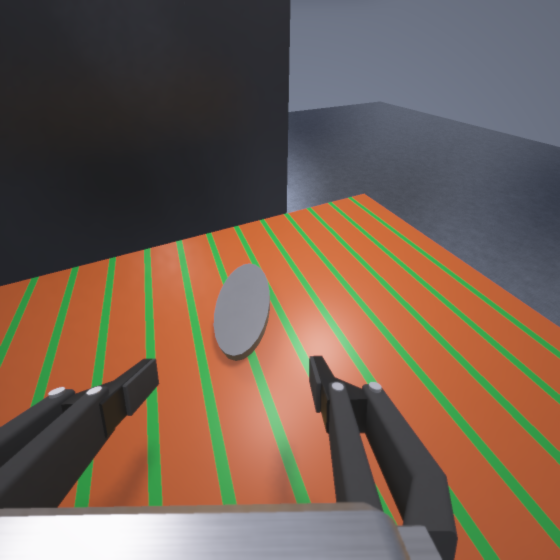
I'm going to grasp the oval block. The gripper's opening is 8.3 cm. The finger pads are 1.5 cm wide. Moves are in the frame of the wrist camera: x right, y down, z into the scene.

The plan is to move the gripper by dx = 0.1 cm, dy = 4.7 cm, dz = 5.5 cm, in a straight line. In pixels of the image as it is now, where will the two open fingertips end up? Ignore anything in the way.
[199, 398] and [300, 396]

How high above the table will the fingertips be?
0.0 cm

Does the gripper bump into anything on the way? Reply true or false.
true
